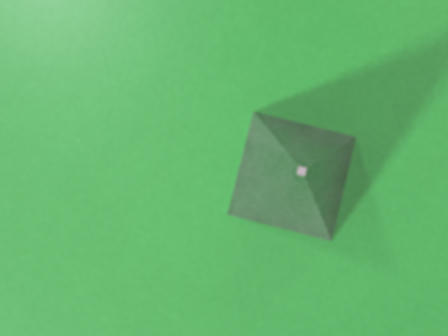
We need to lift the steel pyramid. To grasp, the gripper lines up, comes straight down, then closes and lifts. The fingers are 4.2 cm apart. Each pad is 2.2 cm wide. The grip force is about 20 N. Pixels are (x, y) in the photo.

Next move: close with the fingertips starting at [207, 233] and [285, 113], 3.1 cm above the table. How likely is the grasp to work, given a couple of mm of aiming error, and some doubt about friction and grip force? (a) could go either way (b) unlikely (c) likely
a
